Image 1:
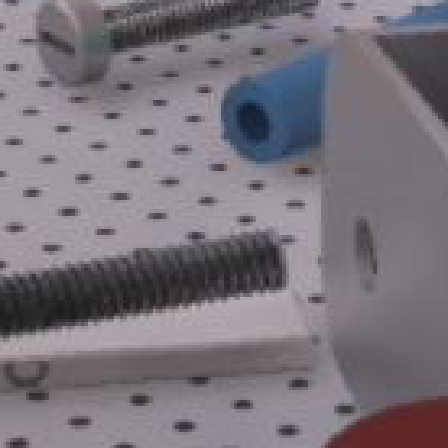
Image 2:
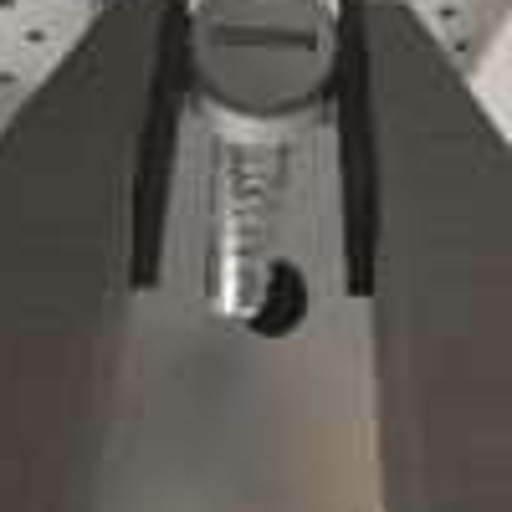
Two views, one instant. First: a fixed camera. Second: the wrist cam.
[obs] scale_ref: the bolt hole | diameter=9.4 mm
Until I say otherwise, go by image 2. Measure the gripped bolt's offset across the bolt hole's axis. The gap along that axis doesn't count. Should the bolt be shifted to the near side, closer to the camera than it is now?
No
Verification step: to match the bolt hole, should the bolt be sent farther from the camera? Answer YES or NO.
YES
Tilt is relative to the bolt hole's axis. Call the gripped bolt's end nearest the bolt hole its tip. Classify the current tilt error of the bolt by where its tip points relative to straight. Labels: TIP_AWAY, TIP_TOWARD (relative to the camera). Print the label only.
TIP_TOWARD
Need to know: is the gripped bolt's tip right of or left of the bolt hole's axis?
Left
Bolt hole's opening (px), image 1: [365, 256]
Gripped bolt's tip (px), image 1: [278, 259]
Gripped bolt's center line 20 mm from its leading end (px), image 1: [111, 288]
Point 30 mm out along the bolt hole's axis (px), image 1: [119, 281]
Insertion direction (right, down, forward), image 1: [0.94, -0.09, 0.34]
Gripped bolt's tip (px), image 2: [236, 283]
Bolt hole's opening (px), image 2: [272, 295]
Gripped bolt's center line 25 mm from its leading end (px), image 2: [248, 175]
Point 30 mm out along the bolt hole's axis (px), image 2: [297, 191]
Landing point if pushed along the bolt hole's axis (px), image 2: [229, 321]
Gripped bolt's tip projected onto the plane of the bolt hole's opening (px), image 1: [377, 248]
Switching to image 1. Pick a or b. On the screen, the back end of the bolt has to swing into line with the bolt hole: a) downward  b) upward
b
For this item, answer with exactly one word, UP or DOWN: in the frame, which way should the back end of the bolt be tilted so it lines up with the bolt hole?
UP
